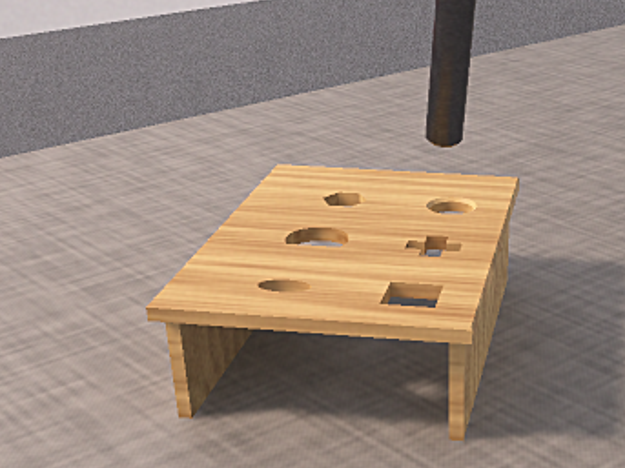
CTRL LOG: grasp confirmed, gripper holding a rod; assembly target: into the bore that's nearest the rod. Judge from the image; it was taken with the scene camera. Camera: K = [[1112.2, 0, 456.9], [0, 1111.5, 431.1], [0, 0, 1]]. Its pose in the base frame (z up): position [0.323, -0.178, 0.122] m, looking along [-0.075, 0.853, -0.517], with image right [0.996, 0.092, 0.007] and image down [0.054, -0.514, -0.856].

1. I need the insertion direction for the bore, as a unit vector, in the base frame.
[0.00, 0.00, -1.00]

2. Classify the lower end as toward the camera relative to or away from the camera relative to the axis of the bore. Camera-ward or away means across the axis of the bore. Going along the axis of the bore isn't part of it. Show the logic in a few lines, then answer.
Lower end at [443, 140], bore at [451, 205]
Gap along the axis ≈ 16.8 mm
Pushed straight in, it lands at [443, 208]
Its miss has a component of 3.4 px toward the camera
Scale that way ≈ 1.4 px/mm
Offset = 3.4 / 1.4 = 2.4 mm
So: Toward

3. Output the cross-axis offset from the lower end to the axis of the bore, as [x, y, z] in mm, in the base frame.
[1.7, 2.6, 0.0]

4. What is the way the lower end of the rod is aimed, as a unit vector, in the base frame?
[-0.10, 0.16, -0.98]

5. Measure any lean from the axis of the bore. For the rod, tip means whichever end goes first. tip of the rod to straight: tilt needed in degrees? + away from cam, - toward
-10°

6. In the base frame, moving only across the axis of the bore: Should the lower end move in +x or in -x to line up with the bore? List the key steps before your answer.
Move right ≈ 2.0 mm, along [1.00, 0.10, 0.00]
Move away from the camera ≈ 2.4 mm, along [-0.10, 1.00, 0.00]
x: 2.0 × 1.0 + 2.4 × -0.1 = 1.8 mm
So: +x

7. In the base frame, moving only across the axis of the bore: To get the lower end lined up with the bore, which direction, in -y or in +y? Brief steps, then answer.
Move right ≈ 2.0 mm, along [1.00, 0.10, 0.00]
Move away from the camera ≈ 2.4 mm, along [-0.10, 1.00, 0.00]
y: 2.0 × 0.1 + 2.4 × 1.0 = 2.6 mm
So: +y

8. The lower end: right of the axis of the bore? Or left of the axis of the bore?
Left

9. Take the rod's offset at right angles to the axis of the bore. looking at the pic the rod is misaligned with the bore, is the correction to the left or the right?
to the right
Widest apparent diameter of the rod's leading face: 29 px
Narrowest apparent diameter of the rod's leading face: 13 px
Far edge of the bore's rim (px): [451, 198]
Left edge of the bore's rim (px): [430, 205]
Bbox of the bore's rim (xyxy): [430, 198, 473, 213]
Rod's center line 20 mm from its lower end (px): [450, 58]
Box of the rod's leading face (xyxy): [428, 134, 458, 147]
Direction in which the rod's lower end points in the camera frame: [-0.09, 0.75, 0.65]
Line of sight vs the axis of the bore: 70°
